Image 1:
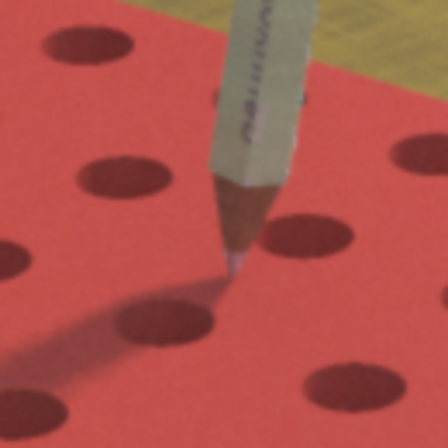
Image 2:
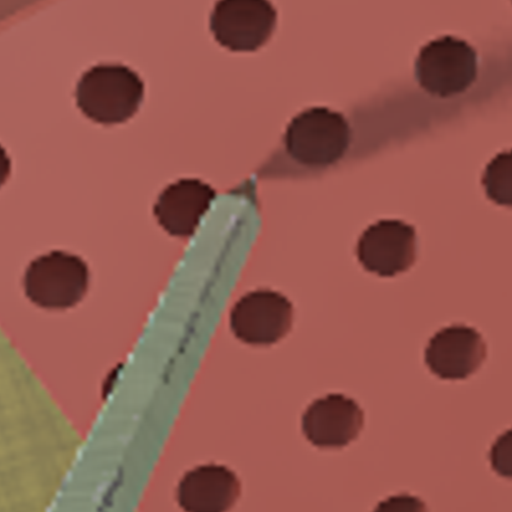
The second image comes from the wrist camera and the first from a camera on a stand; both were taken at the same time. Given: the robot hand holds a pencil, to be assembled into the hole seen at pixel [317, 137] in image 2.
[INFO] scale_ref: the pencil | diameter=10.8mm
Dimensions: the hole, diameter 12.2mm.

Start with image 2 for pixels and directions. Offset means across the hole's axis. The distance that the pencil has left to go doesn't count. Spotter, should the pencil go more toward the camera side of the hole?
Yes
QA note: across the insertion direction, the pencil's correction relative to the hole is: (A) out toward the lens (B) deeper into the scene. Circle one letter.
A
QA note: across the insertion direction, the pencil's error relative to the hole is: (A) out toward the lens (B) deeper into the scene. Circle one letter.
B
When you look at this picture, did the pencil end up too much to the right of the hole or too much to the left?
left
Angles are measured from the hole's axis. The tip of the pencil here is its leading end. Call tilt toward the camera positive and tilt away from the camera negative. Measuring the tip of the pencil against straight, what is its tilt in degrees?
-2.3°
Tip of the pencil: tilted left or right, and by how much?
Right by 9.2°
